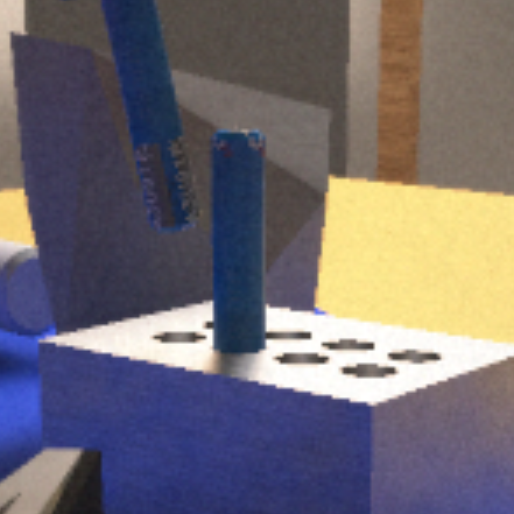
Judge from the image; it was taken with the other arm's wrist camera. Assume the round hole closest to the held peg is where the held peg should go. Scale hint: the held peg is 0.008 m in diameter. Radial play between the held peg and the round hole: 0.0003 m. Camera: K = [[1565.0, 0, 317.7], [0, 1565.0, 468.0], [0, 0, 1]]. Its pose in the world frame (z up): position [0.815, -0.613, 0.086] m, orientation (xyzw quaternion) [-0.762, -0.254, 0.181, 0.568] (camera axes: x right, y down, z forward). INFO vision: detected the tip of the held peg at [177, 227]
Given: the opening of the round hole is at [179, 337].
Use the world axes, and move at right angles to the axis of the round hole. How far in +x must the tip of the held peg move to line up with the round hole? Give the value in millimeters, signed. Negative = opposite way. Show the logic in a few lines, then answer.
Move right ≈ 0.2 mm, along [0.75, 0.66, 0.00]
Move away from the camera ≈ 0.0 mm, along [-0.66, 0.75, 0.00]
x: 0.2 × 0.75 + 0.0 × -0.66 = 0.2 mm
Final answer: 0.2
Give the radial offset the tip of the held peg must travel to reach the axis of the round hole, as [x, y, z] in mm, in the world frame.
[0.1, 0.1, 0.0]
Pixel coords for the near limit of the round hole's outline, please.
[179, 343]
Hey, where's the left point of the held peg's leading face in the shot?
[158, 231]
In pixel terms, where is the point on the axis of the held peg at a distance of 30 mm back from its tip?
[134, 31]
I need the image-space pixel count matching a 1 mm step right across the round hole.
6.3
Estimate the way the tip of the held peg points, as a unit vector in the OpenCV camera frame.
[0.18, 0.92, 0.34]
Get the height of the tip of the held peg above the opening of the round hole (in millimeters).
17.3 mm
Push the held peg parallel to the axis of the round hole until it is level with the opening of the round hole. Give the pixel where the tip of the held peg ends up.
[178, 337]
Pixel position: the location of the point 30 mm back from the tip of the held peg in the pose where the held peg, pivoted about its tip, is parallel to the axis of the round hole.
[174, 27]
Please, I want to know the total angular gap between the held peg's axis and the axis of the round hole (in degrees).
11°
